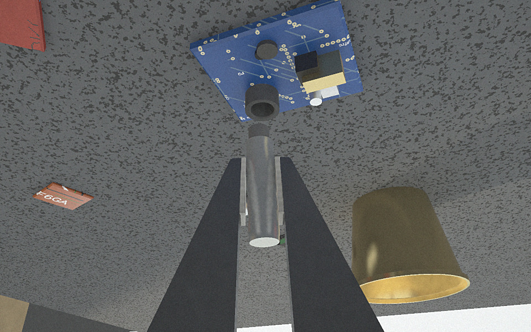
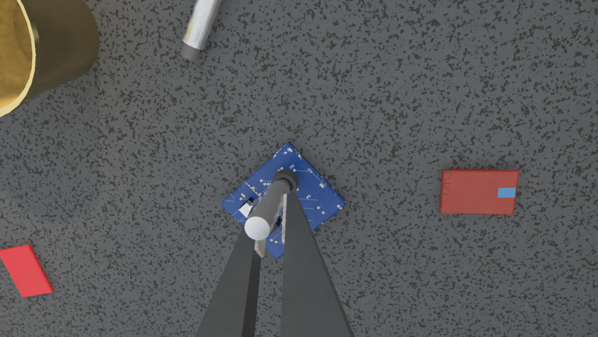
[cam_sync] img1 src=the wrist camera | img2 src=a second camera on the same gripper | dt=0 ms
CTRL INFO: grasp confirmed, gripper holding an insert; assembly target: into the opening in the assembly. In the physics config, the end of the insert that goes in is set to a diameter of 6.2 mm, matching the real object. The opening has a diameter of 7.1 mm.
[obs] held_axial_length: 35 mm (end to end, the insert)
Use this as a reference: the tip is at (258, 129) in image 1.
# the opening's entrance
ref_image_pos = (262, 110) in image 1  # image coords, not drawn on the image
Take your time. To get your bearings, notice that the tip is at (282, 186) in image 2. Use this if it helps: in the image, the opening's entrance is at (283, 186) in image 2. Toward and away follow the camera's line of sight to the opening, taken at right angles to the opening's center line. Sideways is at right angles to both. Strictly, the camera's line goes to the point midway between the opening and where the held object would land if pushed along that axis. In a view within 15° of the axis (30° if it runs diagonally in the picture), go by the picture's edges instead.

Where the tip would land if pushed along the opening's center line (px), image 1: (258, 114)
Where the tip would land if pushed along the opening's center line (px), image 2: (284, 181)
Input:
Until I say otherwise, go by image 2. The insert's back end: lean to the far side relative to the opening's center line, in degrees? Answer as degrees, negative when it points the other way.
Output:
0
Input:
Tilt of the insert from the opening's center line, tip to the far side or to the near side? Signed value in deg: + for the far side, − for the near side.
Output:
0
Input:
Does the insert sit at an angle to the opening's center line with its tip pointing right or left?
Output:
Right
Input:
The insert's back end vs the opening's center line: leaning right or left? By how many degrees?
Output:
2 deg left
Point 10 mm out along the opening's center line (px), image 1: (263, 138)
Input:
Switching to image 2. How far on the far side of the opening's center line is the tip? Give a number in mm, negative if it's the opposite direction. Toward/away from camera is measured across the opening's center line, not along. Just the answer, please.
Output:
-2.1
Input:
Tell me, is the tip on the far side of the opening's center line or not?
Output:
No
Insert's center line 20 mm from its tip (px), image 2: (269, 208)
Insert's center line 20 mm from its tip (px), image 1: (261, 189)
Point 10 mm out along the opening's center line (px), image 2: (278, 196)
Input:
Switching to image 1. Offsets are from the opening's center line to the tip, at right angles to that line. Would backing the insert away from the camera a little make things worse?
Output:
Yes
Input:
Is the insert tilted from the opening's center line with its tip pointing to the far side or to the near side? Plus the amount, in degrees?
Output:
2 deg to the near side
